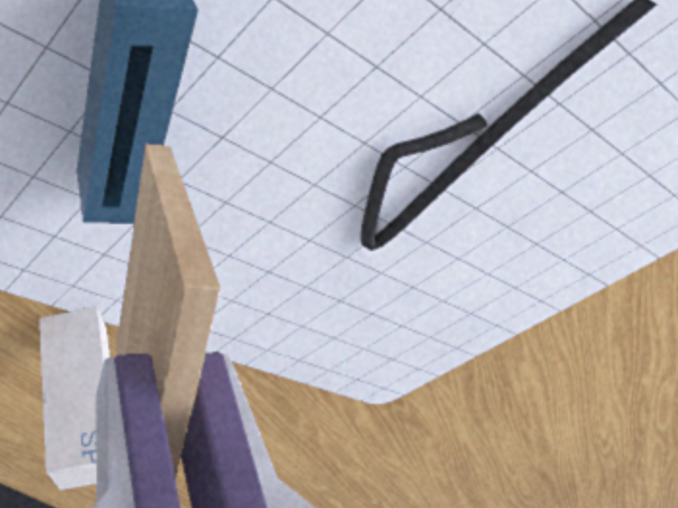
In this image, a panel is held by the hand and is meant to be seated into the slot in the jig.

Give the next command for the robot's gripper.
Tilt the panel's tail end 16.2° away from the camera, pivoting on its leading end. Move the panel 2.5 mm right and 4.9 mm toward the camera. Then guide it straight in.
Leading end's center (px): (140, 254)
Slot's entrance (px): (124, 135)
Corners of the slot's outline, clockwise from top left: (131, 44), (153, 45), (119, 207), (101, 207)
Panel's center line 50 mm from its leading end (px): (171, 424)
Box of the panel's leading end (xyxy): [115, 143, 170, 347]
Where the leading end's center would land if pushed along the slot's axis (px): (119, 149)
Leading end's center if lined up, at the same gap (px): (147, 240)
